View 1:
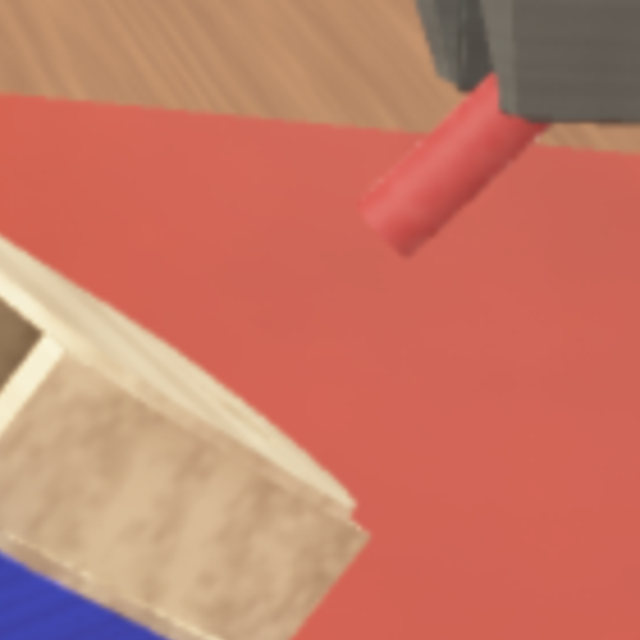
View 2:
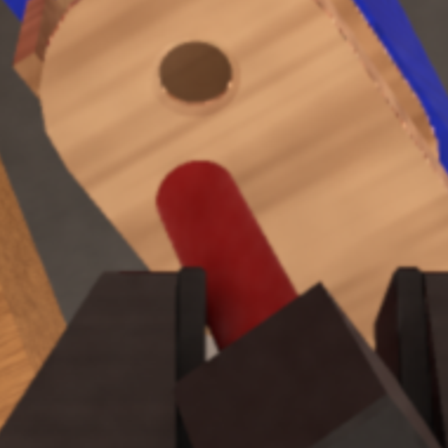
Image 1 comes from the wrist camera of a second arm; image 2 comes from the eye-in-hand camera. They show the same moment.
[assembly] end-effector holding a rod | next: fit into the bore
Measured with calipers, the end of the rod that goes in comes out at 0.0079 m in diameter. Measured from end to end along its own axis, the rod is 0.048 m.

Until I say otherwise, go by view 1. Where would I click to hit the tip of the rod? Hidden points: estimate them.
(383, 229)

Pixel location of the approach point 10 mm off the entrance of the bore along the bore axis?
(299, 339)

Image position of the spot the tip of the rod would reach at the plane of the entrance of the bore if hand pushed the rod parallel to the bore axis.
(239, 415)

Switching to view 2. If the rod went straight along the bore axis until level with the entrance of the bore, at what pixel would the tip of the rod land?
(195, 78)

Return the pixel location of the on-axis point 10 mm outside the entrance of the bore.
(195, 123)

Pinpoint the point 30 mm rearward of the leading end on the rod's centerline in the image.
(282, 370)

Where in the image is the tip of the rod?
(196, 197)

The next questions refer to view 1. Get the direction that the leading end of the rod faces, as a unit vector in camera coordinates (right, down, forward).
[-0.70, 0.66, 0.27]

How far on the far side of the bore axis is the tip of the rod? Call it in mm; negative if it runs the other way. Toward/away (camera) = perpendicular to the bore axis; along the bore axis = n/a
0

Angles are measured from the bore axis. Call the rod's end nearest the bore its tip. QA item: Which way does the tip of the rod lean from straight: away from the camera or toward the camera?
The tip leans 10° away from the camera.

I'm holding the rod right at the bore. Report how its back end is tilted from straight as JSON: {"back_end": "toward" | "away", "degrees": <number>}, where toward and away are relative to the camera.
{"back_end": "toward", "degrees": 10}

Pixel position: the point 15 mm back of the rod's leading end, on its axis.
(490, 129)

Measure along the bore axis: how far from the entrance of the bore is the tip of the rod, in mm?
24 mm

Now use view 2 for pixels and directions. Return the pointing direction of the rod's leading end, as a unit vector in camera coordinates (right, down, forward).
[-0.22, -0.40, 0.89]

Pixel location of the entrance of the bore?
(195, 77)

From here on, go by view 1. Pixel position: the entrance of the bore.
(240, 415)

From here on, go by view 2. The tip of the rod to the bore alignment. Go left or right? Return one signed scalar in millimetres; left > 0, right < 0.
0
